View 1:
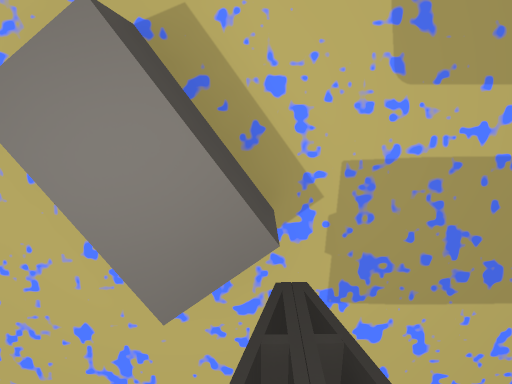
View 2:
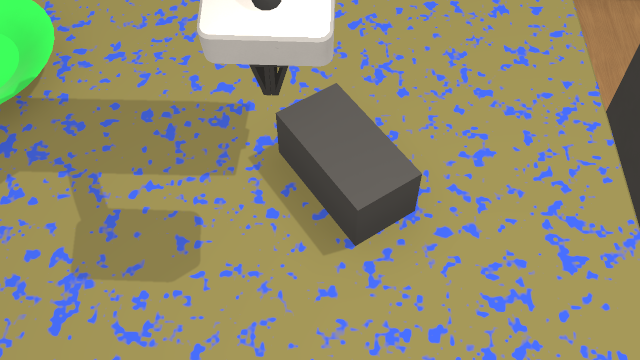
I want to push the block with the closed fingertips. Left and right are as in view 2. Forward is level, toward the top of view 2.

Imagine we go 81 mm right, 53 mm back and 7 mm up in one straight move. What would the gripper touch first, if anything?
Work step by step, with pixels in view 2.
Path of the gripper's tip: (272, 87) to (402, 143)
Height above the table: 47 mm to 54 mm
Nothing is in the way.
Answer: Nothing
